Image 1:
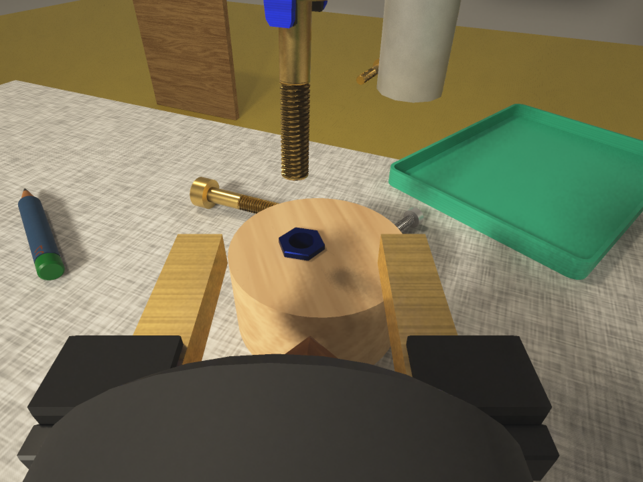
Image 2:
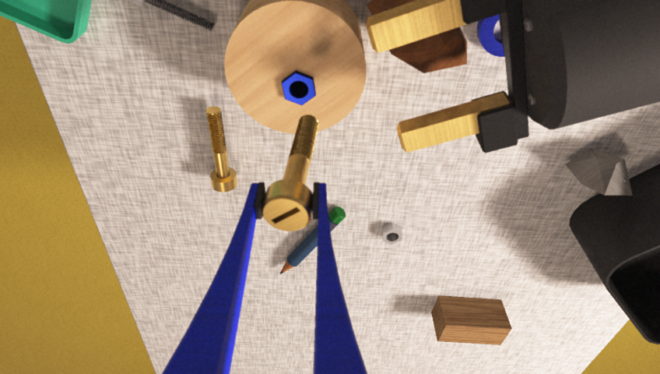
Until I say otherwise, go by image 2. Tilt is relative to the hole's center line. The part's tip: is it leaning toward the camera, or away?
toward
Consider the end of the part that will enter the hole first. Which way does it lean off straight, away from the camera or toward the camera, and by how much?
Toward the camera, 2°
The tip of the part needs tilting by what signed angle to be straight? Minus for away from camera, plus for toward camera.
-2°
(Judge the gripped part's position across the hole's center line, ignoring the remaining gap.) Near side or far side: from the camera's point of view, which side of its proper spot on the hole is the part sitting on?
Near side
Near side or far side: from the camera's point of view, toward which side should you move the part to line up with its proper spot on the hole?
Far side
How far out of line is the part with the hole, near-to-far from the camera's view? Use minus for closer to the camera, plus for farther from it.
-1.5 mm
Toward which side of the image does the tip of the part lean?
Right
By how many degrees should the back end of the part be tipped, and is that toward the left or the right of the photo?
5°, toward the right.
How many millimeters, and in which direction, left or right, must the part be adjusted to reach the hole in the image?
6.8 mm, left
